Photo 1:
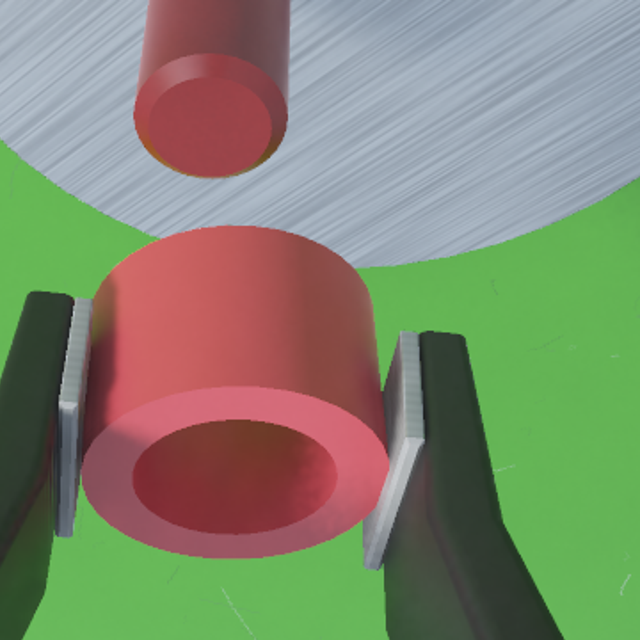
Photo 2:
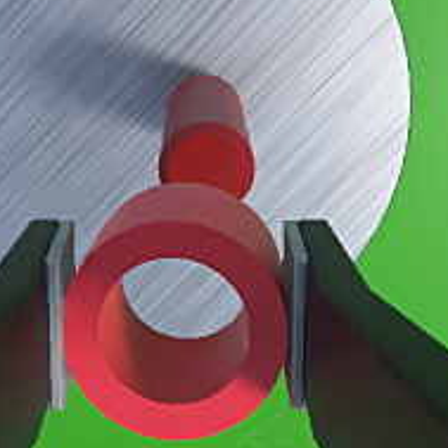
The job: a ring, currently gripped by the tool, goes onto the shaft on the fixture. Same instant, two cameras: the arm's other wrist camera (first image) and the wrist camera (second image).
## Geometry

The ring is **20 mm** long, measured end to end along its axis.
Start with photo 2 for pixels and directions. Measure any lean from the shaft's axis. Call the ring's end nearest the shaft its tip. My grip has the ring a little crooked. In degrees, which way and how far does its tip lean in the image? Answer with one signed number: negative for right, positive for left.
-4°

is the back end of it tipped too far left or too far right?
left

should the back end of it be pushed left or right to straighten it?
right

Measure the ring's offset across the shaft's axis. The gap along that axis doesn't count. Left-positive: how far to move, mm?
-4 mm

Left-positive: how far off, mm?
4 mm

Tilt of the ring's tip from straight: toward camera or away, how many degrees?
Away, 4°

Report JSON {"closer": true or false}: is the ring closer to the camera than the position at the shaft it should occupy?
{"closer": false}

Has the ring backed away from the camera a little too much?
Yes
